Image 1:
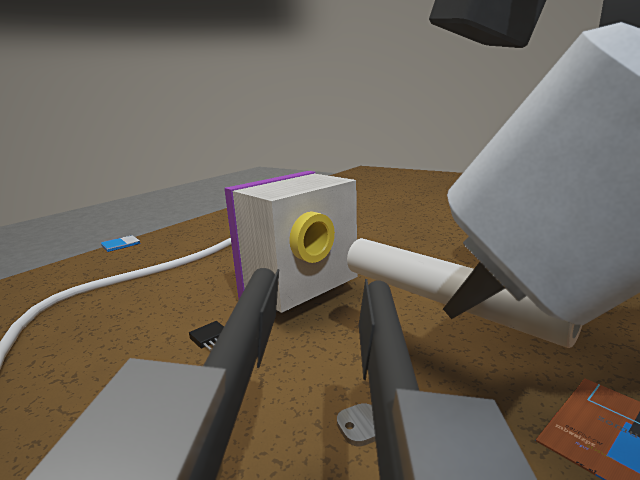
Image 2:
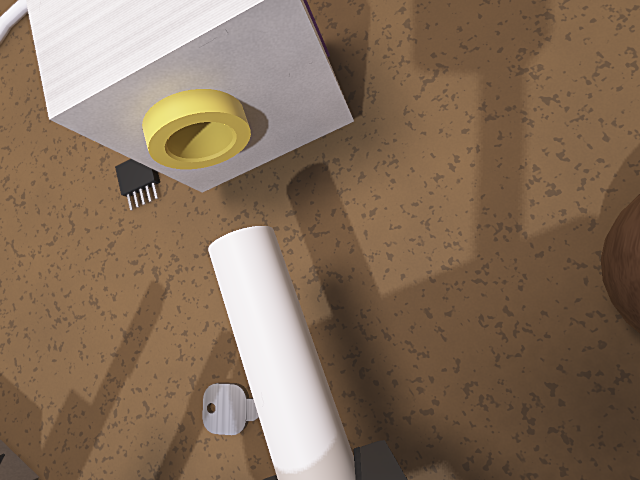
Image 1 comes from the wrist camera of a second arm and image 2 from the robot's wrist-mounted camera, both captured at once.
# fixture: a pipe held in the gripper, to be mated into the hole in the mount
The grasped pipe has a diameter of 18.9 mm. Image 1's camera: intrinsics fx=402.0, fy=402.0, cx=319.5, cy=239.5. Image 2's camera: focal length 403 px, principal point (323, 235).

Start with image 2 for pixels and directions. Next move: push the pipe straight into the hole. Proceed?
Not yet. Shift the pipe 2.8 mm left and 2.0 mm to the near side. Then slide it straight in.
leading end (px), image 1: (358, 255)
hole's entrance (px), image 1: (316, 238)
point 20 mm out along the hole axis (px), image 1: (341, 246)
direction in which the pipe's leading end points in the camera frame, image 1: [-0.69, -0.21, 0.69]
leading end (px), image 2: (241, 240)
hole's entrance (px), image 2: (201, 143)
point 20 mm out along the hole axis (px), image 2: (219, 203)
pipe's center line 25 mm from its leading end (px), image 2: (269, 325)
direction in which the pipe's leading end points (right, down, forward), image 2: [-0.35, -0.90, 0.25]
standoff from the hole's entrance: 31.6 mm
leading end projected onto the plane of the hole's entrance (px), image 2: (212, 144)
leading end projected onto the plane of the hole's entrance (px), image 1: (319, 242)
